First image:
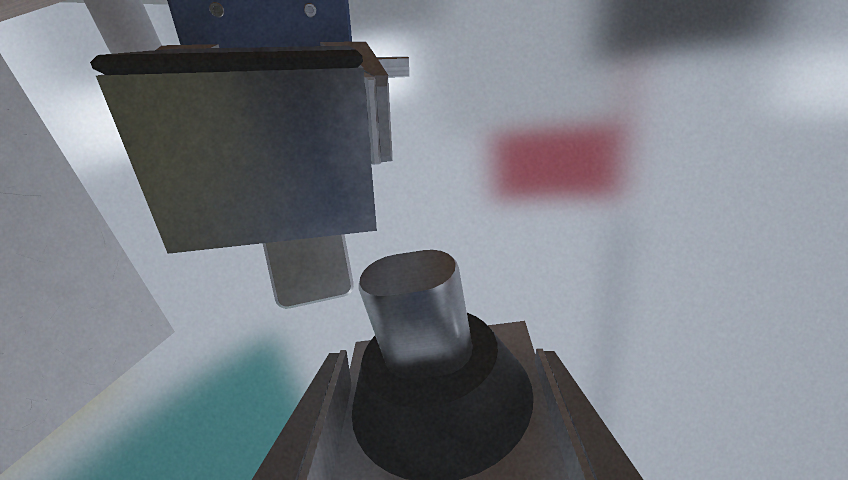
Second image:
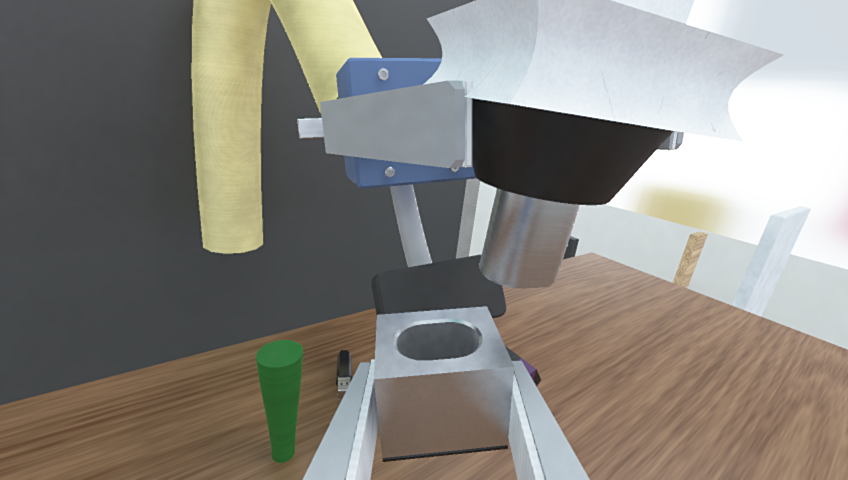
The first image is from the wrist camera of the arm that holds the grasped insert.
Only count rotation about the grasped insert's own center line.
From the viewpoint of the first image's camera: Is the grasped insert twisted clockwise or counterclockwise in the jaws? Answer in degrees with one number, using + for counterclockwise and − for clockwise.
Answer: 0
